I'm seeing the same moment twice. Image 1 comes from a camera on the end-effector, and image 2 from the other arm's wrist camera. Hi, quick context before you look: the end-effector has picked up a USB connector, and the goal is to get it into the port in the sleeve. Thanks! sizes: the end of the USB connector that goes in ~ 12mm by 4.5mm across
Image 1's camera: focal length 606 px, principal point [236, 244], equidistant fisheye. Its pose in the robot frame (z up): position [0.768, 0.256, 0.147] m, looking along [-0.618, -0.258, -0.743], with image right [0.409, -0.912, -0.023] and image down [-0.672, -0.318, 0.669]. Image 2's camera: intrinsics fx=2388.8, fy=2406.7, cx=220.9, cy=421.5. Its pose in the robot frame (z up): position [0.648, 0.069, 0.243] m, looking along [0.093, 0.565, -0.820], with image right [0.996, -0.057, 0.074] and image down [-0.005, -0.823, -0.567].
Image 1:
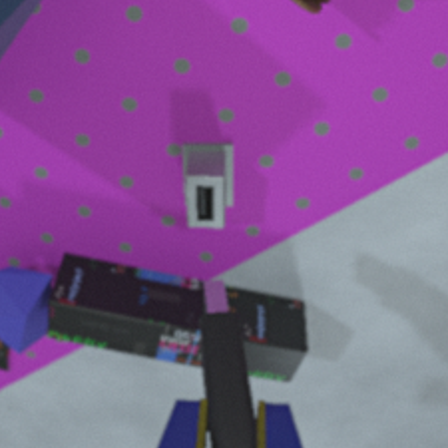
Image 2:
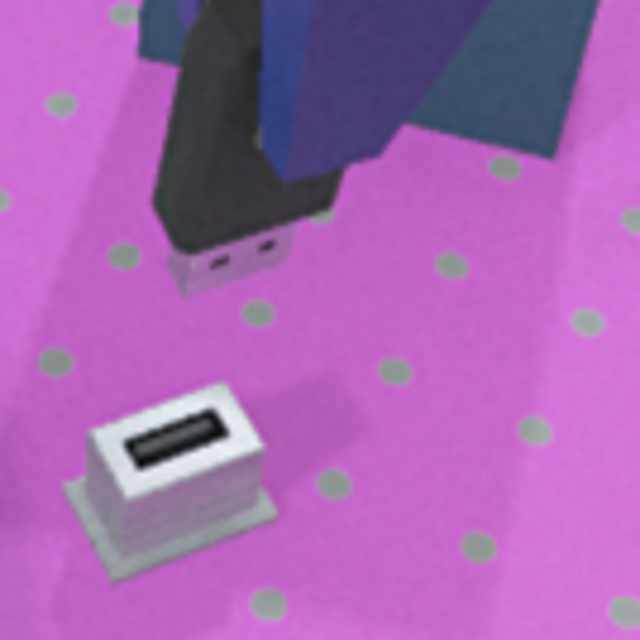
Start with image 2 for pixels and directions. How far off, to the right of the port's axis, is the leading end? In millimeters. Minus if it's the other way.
+3.3
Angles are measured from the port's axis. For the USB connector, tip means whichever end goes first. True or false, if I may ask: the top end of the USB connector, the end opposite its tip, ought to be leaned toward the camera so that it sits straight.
False
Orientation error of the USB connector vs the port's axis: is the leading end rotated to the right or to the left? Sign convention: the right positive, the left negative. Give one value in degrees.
-4
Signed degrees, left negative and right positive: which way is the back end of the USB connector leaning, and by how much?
+4°
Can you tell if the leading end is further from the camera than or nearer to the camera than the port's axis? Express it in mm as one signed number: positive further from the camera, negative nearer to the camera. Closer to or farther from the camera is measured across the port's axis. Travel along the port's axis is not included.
-3.0
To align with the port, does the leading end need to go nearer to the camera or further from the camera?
Further
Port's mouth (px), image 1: [205, 203]
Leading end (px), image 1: [213, 297]
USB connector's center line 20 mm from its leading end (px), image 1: [222, 366]
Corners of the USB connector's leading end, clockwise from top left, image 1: [203, 280], [223, 278], [223, 314], [204, 315]
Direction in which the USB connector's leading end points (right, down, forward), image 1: [-0.12, -0.66, 0.74]
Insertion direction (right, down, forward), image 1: [0.02, -0.67, 0.74]
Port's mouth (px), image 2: [176, 438]
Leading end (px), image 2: [226, 264]
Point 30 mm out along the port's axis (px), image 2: [193, 278]
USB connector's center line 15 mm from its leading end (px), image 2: [248, 185]
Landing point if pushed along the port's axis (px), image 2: [202, 463]
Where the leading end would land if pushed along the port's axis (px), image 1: [220, 200]
